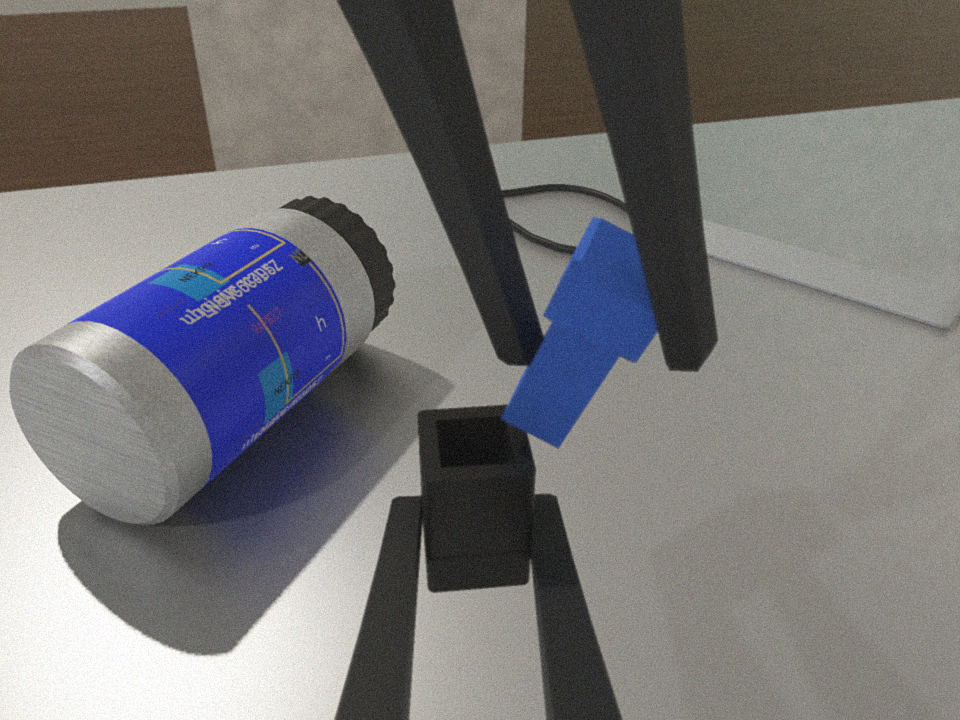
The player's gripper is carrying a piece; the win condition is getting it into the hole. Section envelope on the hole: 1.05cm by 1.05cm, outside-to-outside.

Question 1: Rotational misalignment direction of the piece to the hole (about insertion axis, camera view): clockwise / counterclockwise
clockwise
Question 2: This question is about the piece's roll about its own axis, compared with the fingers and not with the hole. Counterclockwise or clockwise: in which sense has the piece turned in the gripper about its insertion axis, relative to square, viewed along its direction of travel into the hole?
Counterclockwise
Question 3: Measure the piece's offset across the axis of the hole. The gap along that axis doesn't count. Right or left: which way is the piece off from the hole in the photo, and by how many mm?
Right, 9.2 mm
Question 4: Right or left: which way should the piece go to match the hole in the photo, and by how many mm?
Left, 9.2 mm
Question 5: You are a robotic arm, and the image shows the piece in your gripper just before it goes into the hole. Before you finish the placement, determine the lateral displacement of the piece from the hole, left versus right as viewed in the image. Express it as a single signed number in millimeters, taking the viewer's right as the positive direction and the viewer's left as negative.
+9.2 mm
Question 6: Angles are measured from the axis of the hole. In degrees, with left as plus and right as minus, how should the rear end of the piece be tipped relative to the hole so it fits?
+19°
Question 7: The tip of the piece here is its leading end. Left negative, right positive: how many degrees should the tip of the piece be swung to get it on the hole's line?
19°
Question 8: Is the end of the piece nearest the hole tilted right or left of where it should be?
left
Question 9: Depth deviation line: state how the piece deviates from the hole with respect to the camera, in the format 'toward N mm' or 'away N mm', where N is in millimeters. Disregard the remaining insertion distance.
away 4.1 mm
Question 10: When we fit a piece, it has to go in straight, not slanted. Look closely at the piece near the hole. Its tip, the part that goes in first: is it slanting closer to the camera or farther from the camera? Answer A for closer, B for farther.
B
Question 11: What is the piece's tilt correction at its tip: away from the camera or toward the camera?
The tip needs 10° toward the camera.
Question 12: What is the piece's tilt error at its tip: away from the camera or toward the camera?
The tip is off by 10° away from the camera.
